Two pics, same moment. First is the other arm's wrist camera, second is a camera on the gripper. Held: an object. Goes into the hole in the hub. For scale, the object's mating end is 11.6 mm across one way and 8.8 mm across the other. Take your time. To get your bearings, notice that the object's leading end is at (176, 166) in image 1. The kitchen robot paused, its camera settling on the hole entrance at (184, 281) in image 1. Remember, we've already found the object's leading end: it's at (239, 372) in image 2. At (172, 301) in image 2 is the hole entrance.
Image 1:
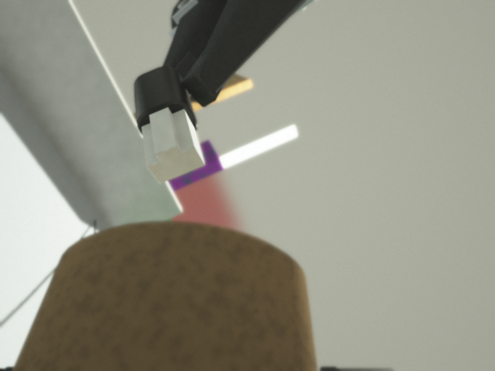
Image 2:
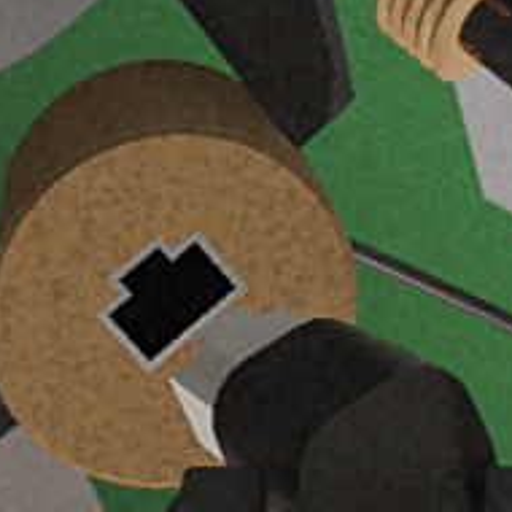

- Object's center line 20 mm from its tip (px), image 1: (166, 115)
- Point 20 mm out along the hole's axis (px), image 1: (197, 191)
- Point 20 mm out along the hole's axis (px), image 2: (186, 378)
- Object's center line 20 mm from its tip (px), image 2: (325, 427)
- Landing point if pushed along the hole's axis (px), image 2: (211, 268)
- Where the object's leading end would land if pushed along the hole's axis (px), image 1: (153, 281)
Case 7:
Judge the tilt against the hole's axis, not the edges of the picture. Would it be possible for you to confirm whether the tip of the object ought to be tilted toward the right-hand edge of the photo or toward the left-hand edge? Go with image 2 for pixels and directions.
It ought to be tilted toward the right-hand edge.
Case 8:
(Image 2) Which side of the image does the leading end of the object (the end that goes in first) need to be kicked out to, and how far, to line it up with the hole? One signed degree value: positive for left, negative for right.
-15°
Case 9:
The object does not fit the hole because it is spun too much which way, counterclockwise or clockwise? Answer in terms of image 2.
clockwise
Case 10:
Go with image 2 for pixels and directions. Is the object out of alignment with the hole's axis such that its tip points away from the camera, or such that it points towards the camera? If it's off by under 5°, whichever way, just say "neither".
Away
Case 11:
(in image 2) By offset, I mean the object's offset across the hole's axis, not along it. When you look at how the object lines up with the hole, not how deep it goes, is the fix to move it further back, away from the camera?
Yes
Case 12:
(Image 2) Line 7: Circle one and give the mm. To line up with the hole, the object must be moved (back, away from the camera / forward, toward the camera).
Back, away from the camera, 2.4 mm
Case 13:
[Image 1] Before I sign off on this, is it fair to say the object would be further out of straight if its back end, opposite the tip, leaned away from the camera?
Yes
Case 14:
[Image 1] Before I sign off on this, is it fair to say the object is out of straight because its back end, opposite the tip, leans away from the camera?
Yes
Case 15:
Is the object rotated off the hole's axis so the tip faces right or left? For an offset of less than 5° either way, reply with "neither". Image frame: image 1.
Right
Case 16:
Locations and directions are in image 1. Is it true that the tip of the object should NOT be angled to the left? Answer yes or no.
no
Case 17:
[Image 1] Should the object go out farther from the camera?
No
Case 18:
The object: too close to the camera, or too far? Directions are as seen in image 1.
Too far
